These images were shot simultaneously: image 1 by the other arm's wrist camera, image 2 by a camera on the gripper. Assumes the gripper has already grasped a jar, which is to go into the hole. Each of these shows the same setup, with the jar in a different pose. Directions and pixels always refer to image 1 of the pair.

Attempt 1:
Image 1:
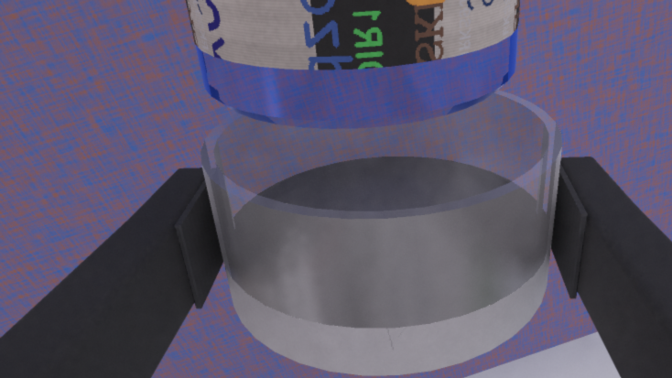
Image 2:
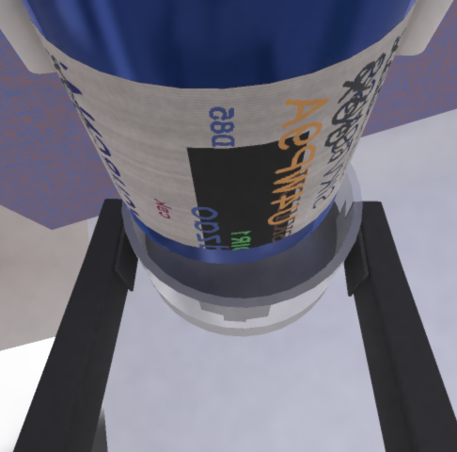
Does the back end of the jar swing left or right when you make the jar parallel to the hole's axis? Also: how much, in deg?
0 degrees

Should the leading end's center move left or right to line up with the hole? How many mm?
3.0 mm right

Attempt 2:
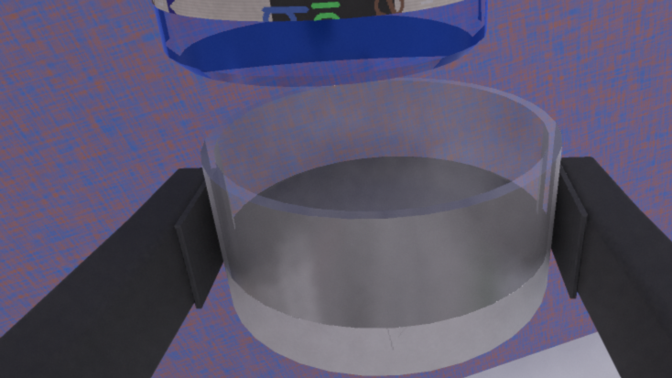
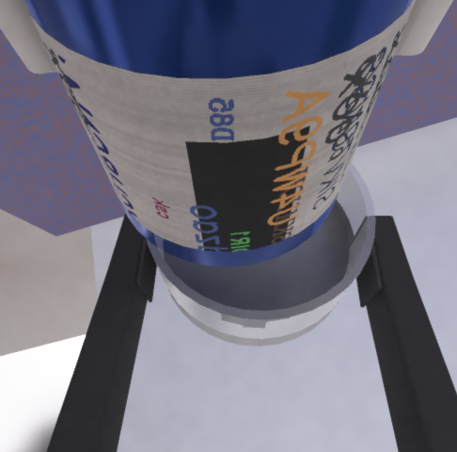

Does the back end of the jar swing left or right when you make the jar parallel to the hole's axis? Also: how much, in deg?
0 degrees

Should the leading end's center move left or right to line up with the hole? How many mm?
8.1 mm right

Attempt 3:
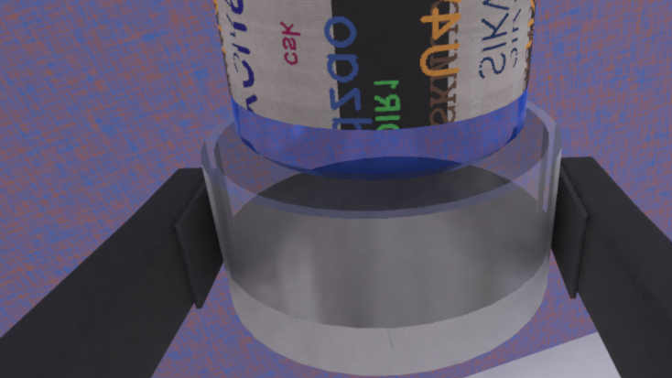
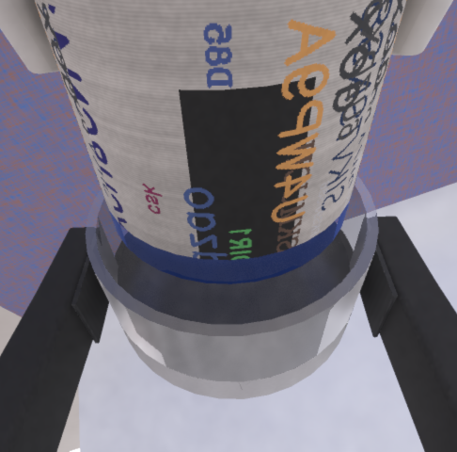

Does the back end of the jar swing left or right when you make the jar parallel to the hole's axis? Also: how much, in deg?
1 degree left

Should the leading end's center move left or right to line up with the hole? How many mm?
0.0 mm

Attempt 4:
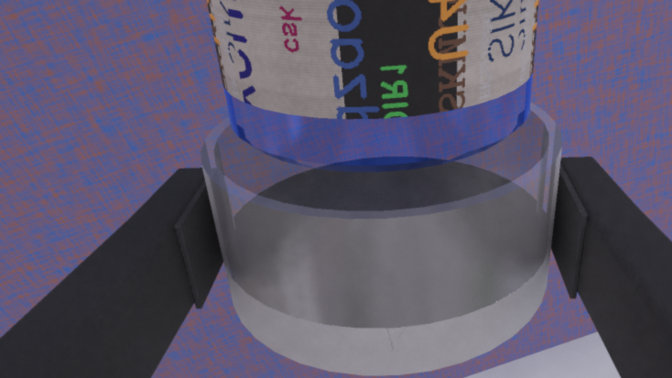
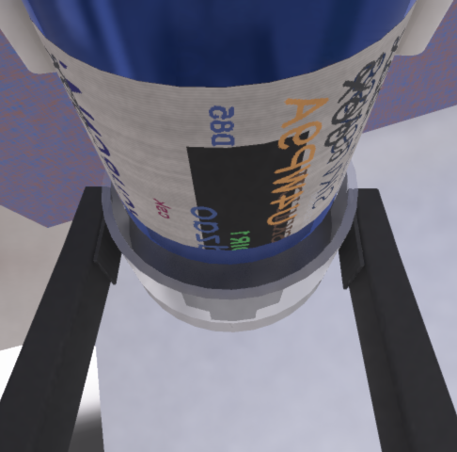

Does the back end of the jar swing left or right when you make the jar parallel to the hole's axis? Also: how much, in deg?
0 degrees

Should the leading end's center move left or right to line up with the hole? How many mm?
0.0 mm
